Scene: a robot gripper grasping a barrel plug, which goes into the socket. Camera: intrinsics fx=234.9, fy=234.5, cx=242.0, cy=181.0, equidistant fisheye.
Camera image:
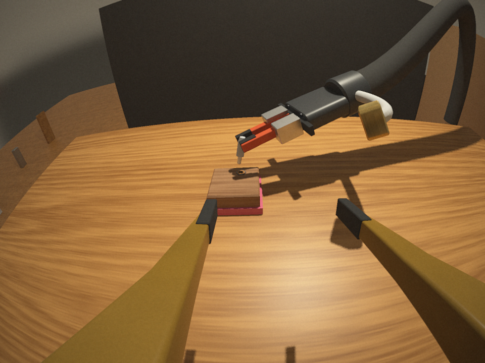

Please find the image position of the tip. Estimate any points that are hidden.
[238, 163]
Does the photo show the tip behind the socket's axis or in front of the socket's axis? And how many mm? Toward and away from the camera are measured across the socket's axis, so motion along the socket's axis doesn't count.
Hard to tell from this view: somewhere between 5.0 mm in front and 6.0 mm behind. A closer look or another angle would help.
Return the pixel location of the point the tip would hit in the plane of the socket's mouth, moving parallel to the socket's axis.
[239, 171]
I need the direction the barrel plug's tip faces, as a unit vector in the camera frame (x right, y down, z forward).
[-0.13, 0.87, 0.48]
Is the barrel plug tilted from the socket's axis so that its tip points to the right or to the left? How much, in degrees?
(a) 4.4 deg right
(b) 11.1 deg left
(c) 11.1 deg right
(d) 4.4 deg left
b
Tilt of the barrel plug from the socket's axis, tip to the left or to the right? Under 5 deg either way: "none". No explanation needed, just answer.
left
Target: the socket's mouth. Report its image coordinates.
[241, 172]
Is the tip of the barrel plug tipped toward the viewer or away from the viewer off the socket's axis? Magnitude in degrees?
toward, 3.0 deg
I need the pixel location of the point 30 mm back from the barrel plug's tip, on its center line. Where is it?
[241, 141]
